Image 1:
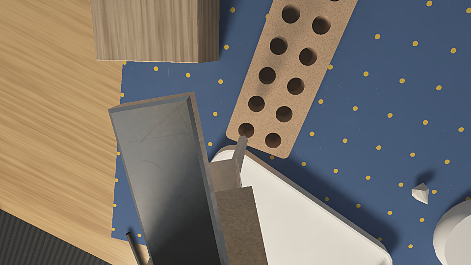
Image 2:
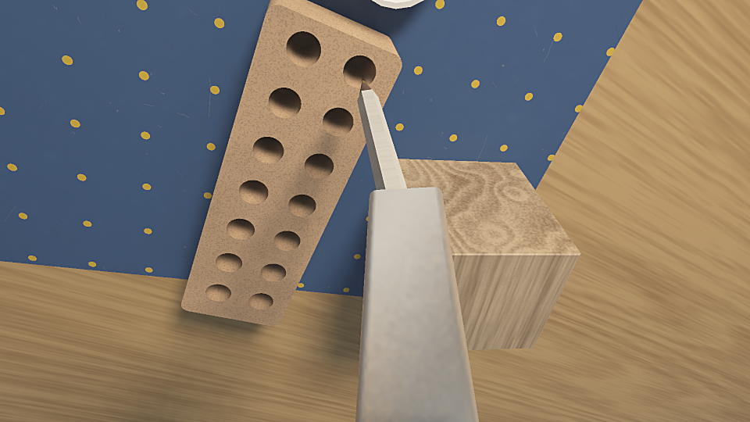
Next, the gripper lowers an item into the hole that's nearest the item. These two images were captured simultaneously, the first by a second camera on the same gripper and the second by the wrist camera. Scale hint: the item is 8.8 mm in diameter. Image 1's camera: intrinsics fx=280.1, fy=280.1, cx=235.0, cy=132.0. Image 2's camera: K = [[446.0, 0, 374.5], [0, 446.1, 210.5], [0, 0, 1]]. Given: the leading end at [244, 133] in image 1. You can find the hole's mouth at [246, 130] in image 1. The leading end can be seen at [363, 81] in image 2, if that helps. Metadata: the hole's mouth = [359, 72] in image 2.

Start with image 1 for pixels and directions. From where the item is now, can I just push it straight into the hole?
Yes. It's lined up and straight, so slide it straight in.
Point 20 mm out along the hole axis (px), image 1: [244, 136]
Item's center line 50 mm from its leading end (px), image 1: [239, 152]
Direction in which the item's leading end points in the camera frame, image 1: [0.11, -0.27, 0.96]
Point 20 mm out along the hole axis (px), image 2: [363, 88]
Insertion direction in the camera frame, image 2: [-0.12, -0.60, 0.79]
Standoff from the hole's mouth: 12 mm
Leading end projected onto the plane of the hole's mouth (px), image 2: [360, 72]
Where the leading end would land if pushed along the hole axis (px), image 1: [245, 130]
